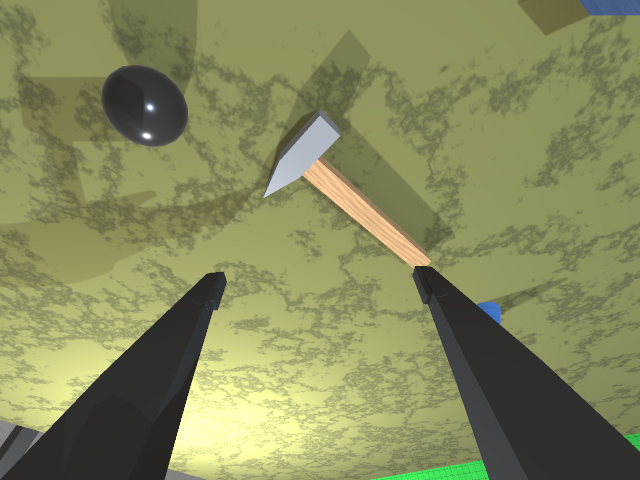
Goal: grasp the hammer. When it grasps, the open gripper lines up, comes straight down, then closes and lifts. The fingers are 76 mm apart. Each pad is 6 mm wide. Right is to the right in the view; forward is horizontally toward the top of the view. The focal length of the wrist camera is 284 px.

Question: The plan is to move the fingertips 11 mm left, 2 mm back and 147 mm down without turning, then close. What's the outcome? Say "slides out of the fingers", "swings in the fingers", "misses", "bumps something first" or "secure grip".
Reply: secure grip

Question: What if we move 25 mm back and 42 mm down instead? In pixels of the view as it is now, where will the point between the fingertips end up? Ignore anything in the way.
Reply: [318, 252]

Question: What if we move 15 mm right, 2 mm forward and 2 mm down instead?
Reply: [357, 265]

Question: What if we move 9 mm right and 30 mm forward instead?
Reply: [345, 211]

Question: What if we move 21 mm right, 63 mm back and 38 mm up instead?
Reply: [368, 435]
